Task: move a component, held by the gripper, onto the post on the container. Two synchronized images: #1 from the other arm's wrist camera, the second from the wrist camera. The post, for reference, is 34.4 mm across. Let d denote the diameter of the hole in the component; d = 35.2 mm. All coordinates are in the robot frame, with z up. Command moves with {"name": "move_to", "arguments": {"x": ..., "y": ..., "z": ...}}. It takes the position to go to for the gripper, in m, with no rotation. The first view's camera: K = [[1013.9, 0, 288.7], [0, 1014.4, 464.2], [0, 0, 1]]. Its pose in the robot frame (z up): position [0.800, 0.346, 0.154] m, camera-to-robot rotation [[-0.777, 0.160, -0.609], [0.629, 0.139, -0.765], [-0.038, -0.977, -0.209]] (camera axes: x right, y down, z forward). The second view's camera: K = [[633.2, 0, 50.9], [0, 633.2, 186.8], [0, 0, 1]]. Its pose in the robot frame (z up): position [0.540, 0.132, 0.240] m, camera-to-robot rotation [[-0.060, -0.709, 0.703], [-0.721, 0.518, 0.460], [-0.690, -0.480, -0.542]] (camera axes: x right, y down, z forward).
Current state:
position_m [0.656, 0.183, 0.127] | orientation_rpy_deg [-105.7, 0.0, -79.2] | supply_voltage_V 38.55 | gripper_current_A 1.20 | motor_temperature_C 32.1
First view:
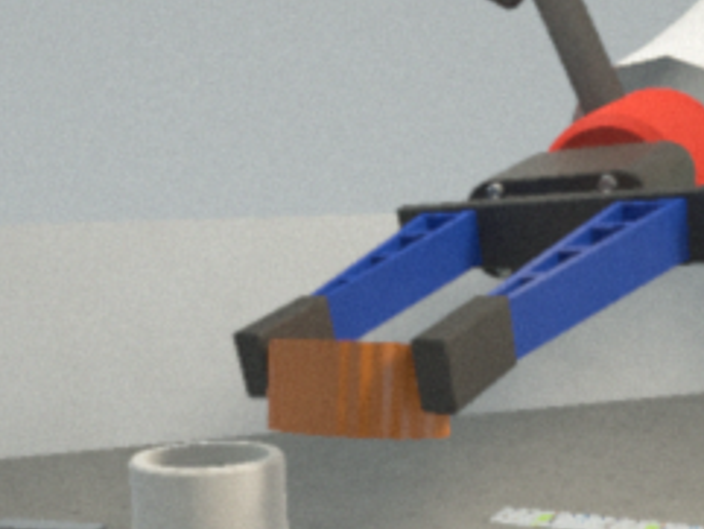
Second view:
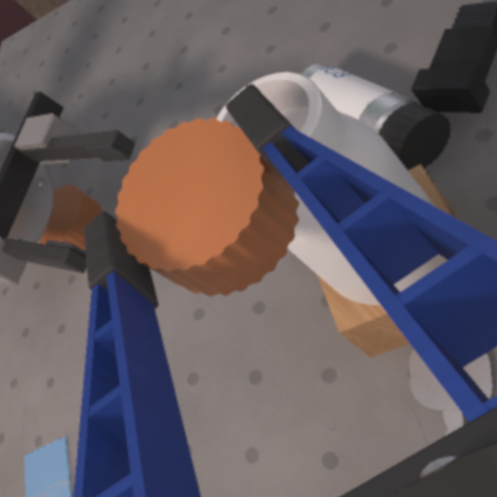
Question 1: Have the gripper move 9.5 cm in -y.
{"name": "move_to", "arguments": {"x": 0.656, "y": 0.088, "z": 0.127}}

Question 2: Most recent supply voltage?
38.55 V
